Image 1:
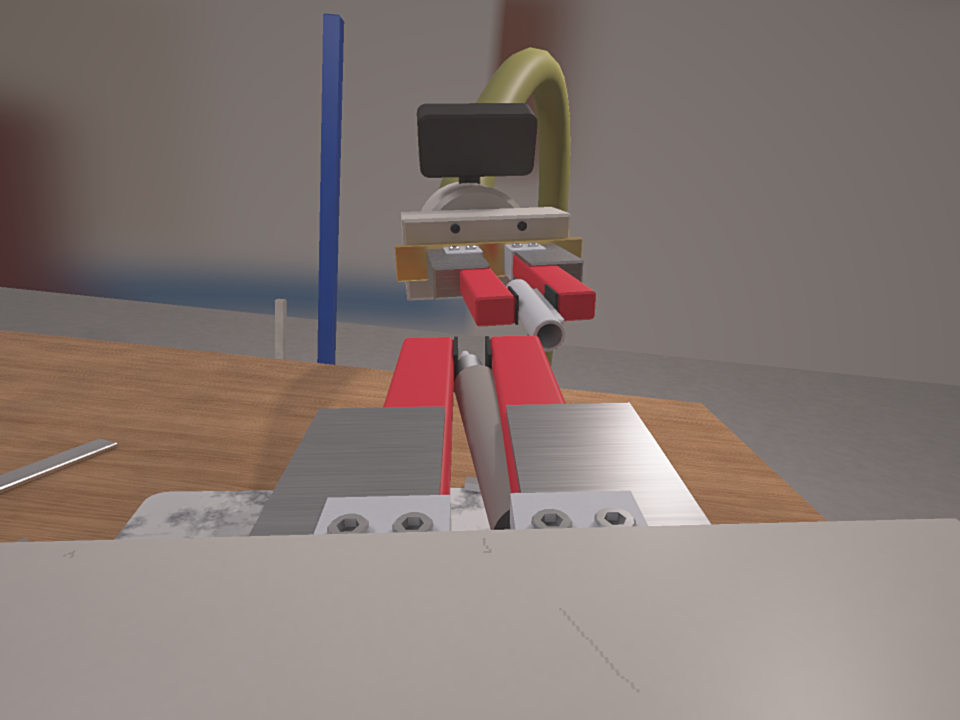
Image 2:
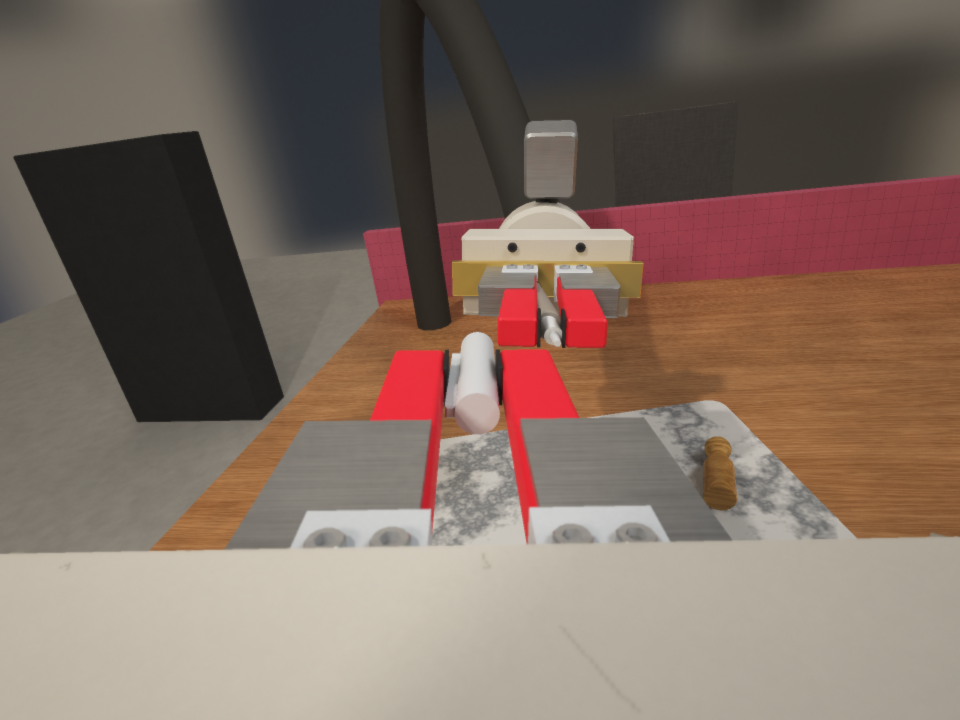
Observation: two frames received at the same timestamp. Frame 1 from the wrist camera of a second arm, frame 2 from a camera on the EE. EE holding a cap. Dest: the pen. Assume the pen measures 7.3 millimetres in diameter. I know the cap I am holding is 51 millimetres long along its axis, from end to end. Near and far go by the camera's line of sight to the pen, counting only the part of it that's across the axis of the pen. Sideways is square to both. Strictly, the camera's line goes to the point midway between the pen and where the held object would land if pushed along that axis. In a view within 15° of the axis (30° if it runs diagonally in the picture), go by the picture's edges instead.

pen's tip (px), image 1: (464, 354)
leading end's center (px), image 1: (549, 336)
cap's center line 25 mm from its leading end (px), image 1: (531, 311)
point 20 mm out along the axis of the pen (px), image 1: (457, 332)
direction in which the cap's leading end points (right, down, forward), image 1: [0.13, 0.38, -0.92]
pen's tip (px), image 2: (557, 343)
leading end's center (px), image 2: (477, 347)
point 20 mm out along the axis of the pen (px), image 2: (568, 364)
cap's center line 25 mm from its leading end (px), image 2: (477, 374)
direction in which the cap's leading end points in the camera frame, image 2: [0.00, -0.32, 0.95]
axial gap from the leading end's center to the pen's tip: 7.3 mm
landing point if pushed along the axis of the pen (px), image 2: (476, 340)
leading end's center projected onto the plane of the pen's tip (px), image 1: (556, 343)
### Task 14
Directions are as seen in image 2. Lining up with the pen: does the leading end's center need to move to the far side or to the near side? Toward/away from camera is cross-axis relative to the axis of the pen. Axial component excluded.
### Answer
far side
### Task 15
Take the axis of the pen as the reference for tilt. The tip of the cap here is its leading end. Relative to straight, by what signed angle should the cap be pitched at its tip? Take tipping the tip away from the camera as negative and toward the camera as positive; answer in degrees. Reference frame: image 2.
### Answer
+2°
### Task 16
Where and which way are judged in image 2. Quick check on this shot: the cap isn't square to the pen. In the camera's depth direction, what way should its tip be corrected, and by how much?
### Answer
Toward the camera, 2°
